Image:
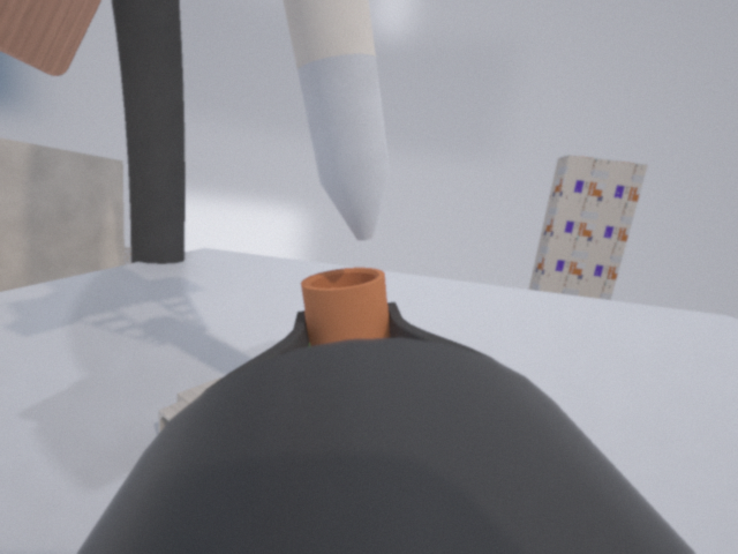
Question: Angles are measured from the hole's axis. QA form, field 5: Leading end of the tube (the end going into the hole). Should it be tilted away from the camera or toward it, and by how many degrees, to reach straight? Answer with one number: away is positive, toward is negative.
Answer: -6.5°

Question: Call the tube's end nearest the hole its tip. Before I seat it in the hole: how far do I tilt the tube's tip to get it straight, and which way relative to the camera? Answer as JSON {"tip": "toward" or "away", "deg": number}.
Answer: {"tip": "toward", "deg": 6.5}

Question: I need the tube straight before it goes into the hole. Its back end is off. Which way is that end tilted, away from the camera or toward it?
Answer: Toward the camera.

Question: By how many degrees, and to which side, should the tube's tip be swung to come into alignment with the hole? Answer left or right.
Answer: 4.0 degrees, left

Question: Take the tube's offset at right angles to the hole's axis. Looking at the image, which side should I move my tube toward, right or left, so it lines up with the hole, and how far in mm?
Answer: Left, 10.3 mm

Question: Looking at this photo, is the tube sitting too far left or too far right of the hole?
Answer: It's sitting too far right.
